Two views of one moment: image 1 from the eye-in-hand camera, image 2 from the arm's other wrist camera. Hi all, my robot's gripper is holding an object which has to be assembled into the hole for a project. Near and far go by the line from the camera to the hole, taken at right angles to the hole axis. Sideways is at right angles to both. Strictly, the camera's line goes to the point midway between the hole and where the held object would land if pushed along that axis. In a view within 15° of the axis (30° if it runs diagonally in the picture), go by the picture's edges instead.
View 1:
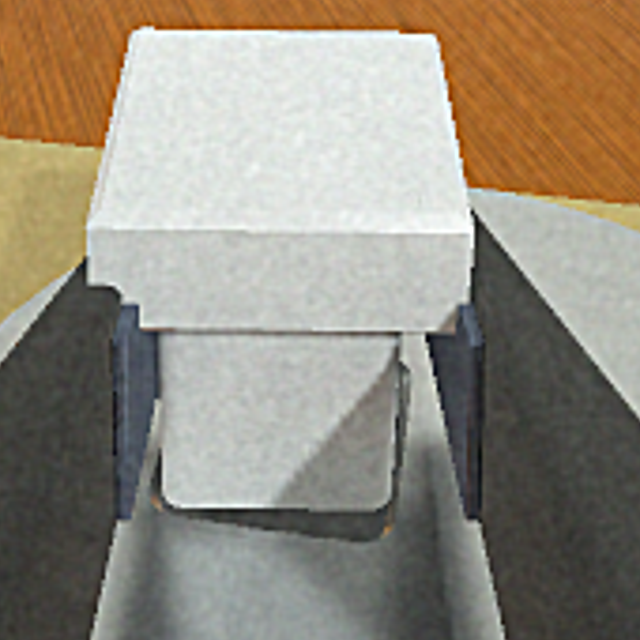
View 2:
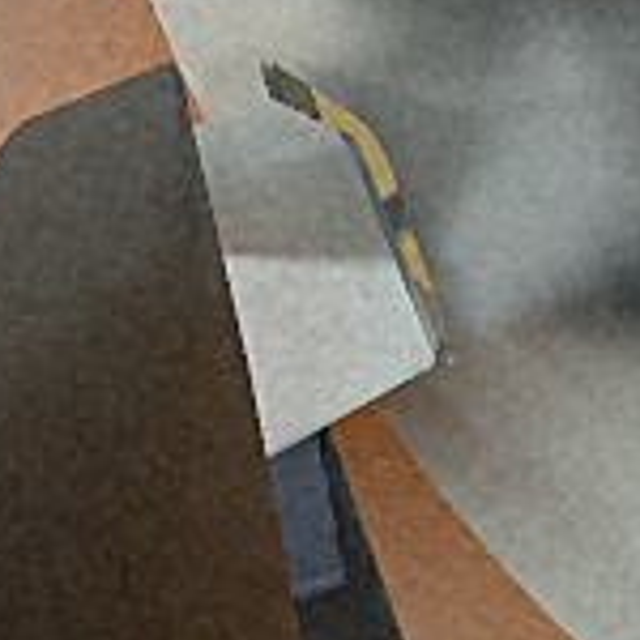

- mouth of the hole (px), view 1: (287, 430)
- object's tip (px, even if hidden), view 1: (277, 427)
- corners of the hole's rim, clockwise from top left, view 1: (206, 338), (406, 363), (383, 539), (152, 505)
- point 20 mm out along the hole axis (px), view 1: (286, 264)
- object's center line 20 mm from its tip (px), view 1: (280, 258)
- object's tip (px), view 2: (351, 215)
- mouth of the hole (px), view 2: (351, 203)
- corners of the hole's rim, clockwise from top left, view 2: (259, 58), (376, 138), (454, 364), (331, 255)
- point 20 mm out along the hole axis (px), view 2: (133, 324)
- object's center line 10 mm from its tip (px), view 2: (243, 272)
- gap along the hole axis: 0.4 mm
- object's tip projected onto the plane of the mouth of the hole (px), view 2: (355, 212)
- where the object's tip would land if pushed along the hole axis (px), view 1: (278, 431)
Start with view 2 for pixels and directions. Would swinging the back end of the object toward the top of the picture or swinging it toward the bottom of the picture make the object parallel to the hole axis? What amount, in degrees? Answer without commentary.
1° down
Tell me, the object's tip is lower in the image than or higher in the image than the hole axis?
lower
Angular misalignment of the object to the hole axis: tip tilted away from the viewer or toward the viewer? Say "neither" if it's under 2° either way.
neither
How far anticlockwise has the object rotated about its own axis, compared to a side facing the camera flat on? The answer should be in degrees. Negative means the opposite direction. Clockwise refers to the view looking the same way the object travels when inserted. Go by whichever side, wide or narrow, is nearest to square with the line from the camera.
-23
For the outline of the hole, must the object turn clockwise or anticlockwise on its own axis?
clockwise
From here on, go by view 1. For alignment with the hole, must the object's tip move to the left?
no
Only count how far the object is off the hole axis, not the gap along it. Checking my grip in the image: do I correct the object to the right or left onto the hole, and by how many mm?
Right, 0.9 mm
